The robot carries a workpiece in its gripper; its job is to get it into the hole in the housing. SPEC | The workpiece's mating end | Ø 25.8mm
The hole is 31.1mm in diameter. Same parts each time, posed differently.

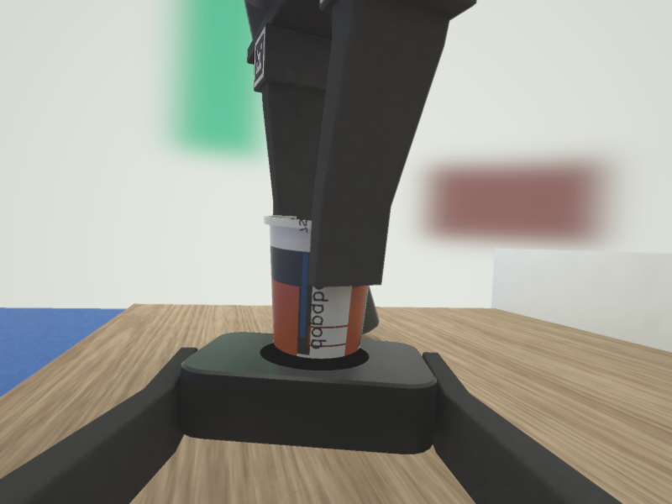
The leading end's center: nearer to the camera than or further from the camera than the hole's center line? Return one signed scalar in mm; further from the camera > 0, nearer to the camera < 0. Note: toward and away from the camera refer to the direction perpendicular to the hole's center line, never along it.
4
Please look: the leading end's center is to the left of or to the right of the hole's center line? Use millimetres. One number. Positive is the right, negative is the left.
0
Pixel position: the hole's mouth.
(315, 352)
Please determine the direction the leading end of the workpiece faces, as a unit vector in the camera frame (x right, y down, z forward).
[-0.06, 0.99, 0.12]
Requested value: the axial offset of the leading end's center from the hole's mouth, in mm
2 mm

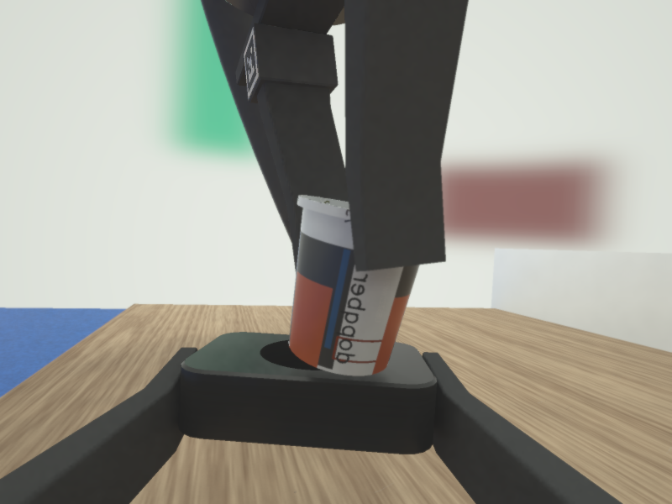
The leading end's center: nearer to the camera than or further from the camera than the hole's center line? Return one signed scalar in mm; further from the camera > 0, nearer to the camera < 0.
-12
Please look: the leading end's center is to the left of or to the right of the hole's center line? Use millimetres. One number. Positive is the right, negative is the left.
6
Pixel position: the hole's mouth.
(315, 352)
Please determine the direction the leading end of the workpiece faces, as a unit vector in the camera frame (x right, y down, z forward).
[-0.19, 0.97, 0.18]
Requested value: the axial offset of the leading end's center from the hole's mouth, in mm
5 mm

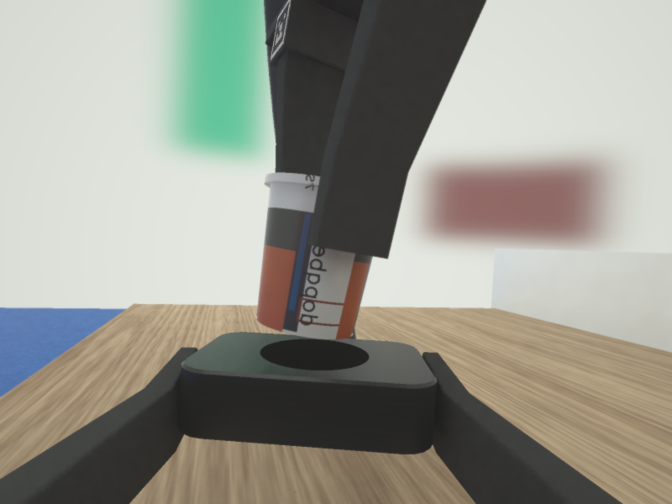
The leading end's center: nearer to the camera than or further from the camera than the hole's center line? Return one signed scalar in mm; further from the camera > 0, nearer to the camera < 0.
-8
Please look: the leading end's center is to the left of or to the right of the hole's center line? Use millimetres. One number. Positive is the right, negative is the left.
-3
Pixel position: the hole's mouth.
(315, 352)
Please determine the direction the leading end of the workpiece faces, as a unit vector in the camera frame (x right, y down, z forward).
[-0.18, 0.98, 0.02]
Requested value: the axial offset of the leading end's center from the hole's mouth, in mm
10 mm

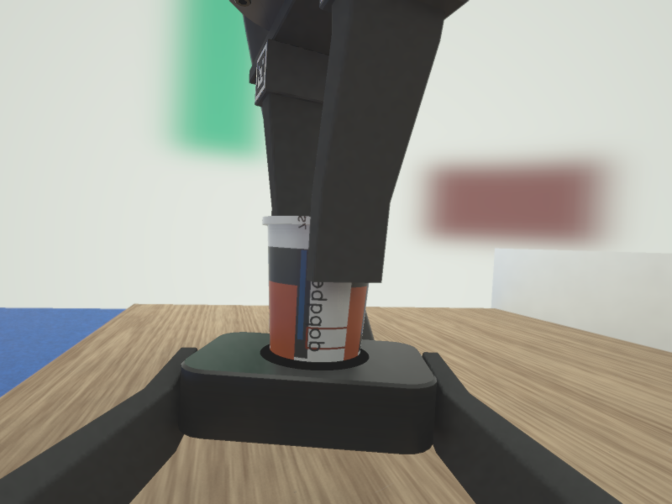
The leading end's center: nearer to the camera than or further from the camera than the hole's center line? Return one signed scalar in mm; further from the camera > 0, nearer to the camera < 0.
0
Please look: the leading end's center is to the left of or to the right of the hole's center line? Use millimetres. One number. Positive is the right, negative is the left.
0
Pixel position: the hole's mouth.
(315, 352)
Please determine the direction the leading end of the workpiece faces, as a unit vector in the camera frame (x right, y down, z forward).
[-0.06, 1.00, 0.02]
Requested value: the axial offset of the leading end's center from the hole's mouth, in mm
1 mm

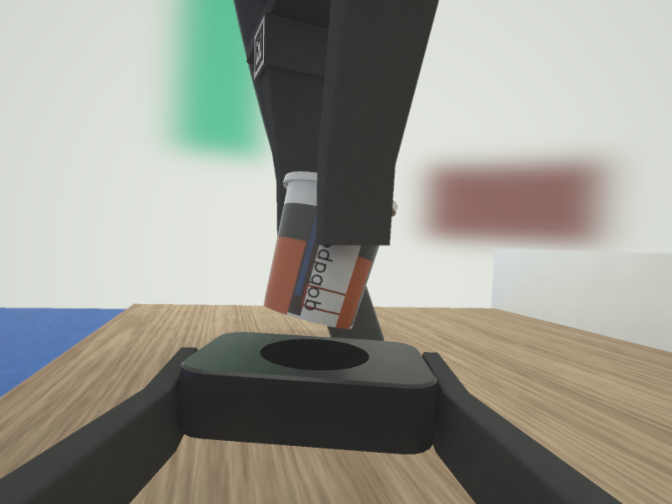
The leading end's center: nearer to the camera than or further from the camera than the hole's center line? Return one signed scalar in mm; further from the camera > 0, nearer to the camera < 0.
-1
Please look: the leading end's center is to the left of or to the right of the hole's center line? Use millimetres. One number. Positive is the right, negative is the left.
-3
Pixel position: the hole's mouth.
(315, 352)
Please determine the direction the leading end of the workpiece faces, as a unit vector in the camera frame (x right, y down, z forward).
[-0.26, 0.96, -0.08]
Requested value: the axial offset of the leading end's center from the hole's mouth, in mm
11 mm

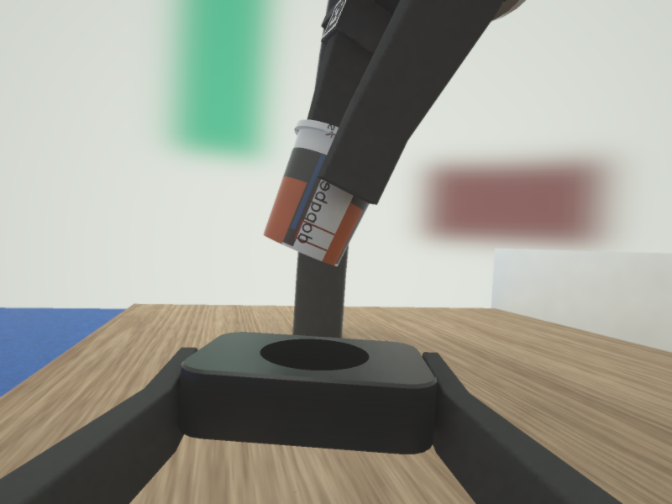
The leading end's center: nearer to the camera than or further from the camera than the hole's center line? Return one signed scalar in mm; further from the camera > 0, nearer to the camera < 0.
15
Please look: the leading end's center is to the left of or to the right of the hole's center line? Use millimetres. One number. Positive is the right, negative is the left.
-6
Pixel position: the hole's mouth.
(315, 352)
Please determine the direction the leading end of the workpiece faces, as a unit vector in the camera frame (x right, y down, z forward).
[-0.40, 0.92, 0.01]
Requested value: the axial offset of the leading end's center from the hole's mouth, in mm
29 mm

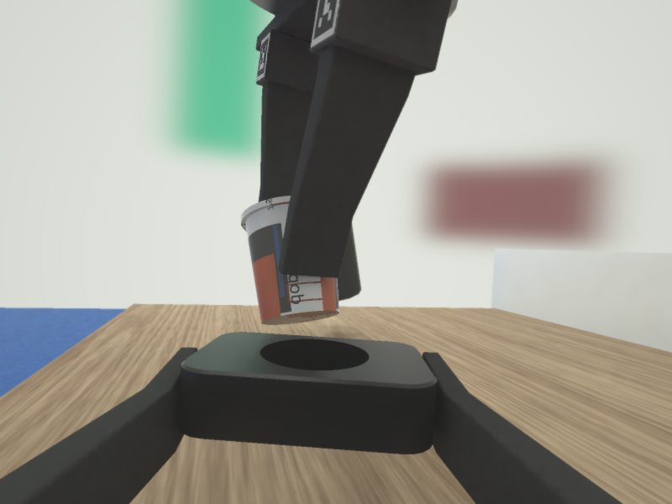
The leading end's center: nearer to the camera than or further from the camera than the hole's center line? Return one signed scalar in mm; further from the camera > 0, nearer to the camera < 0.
17
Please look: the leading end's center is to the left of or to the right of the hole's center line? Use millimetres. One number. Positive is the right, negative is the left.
-5
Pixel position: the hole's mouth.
(315, 352)
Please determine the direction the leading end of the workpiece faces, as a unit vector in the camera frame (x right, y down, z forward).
[0.14, 0.95, -0.28]
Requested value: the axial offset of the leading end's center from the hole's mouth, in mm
6 mm

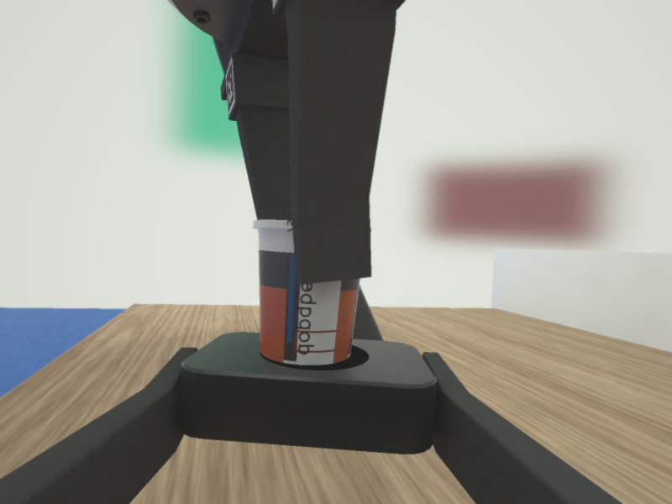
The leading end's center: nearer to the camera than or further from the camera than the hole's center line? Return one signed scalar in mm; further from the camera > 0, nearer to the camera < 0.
1
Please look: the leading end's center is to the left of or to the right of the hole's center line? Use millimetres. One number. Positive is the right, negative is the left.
-3
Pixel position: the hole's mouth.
(315, 352)
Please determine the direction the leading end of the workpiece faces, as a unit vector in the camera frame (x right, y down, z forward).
[-0.06, 1.00, 0.02]
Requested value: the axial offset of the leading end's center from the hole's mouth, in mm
0 mm
